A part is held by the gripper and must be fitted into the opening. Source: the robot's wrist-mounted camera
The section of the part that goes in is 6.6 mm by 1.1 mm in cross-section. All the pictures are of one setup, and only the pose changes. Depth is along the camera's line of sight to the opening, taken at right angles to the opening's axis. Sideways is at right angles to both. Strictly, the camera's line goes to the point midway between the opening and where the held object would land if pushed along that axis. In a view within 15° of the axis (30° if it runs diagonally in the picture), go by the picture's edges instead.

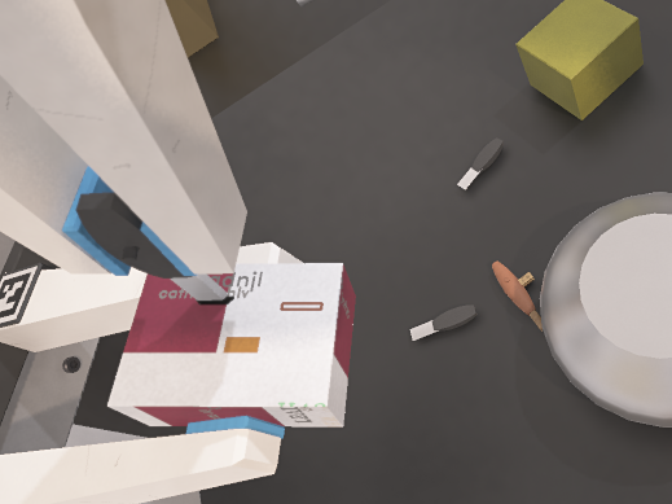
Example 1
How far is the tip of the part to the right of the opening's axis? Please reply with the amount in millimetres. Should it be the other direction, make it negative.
-0.1
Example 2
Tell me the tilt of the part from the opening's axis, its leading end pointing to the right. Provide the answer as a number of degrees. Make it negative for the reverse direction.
4
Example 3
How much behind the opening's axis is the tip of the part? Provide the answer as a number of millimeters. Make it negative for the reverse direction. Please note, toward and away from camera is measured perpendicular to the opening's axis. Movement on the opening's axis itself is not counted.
-0.1
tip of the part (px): (211, 297)

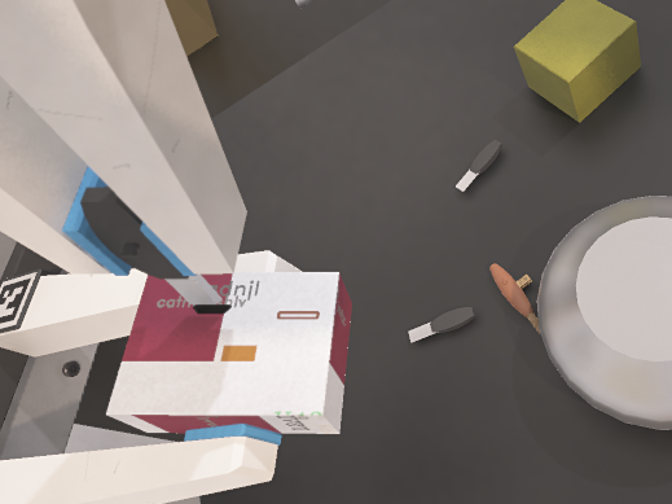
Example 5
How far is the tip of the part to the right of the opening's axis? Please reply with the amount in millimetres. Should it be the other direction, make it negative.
0.0
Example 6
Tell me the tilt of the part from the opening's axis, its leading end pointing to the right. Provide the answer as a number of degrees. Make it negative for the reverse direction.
0
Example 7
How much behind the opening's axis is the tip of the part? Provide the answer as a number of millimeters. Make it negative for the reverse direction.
0.0
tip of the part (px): (204, 301)

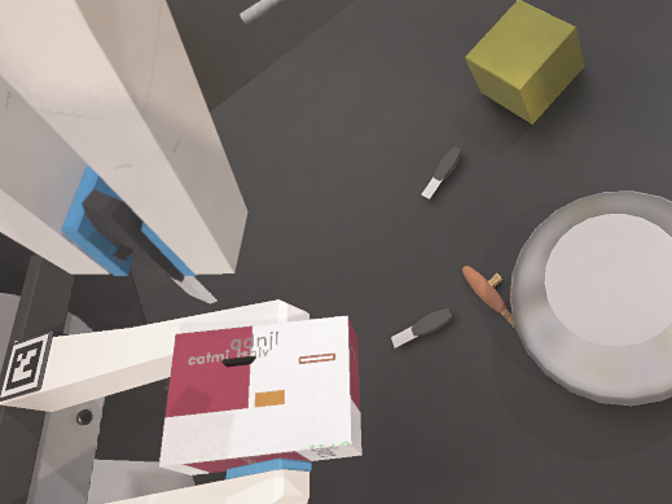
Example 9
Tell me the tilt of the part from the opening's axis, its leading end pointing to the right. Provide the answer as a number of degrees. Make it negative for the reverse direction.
-1
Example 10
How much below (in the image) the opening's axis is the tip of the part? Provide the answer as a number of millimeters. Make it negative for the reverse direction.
-5.8
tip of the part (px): (201, 296)

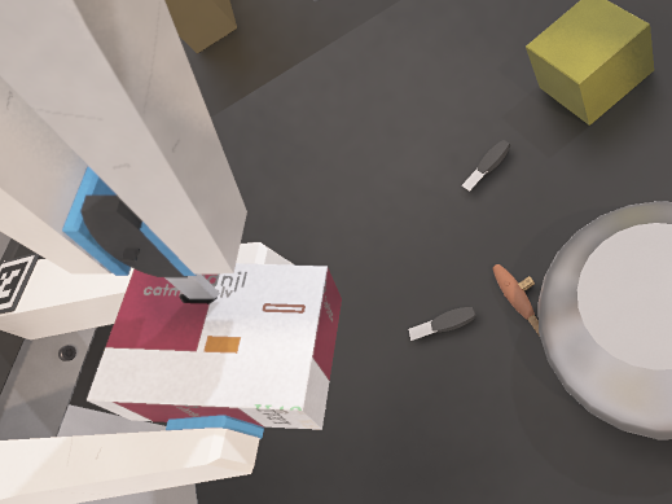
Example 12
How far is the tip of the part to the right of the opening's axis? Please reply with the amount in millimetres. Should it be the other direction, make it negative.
0.9
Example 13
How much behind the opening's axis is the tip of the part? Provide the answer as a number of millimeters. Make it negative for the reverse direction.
-1.4
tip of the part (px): (202, 296)

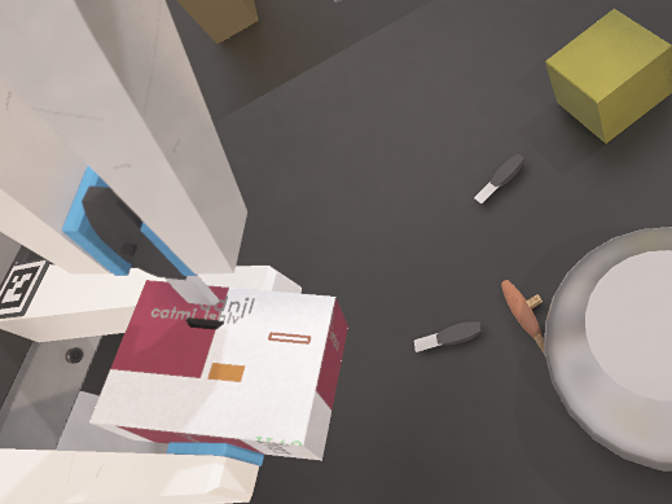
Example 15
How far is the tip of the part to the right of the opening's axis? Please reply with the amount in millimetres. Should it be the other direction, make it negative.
2.4
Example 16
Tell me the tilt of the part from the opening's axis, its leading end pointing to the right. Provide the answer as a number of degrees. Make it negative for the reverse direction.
0
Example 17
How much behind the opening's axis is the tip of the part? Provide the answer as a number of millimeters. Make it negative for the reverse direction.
1.4
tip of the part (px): (202, 301)

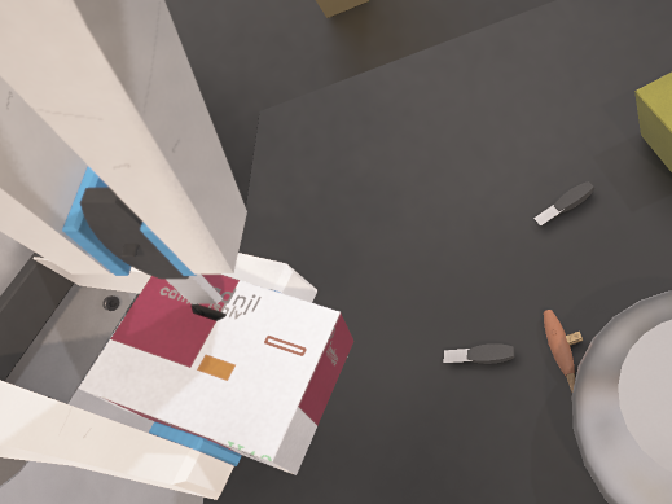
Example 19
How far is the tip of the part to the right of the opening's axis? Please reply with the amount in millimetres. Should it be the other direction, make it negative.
1.1
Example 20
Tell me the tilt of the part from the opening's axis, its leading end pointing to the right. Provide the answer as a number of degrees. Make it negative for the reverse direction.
0
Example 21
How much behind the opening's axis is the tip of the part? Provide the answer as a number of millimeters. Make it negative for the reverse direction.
1.1
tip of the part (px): (205, 301)

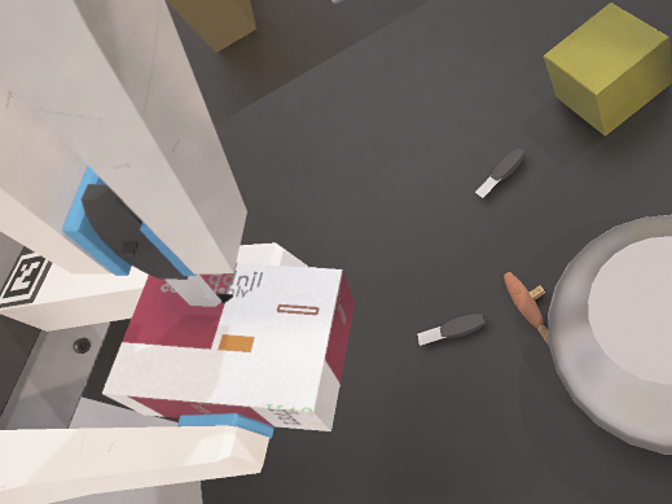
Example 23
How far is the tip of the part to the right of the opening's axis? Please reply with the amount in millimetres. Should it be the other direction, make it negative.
-2.0
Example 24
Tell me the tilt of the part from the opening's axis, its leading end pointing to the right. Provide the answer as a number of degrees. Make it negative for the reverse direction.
0
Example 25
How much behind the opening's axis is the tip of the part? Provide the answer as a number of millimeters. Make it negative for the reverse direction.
-1.7
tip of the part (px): (203, 303)

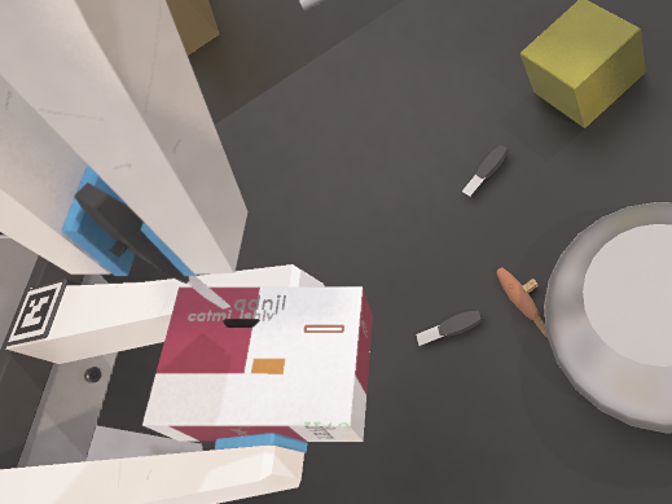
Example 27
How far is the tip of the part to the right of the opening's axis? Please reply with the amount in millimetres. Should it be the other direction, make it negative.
-1.6
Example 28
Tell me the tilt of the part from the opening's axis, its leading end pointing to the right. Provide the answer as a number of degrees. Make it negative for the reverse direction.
5
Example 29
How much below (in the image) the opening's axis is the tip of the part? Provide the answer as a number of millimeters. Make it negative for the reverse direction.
-0.7
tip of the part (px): (216, 301)
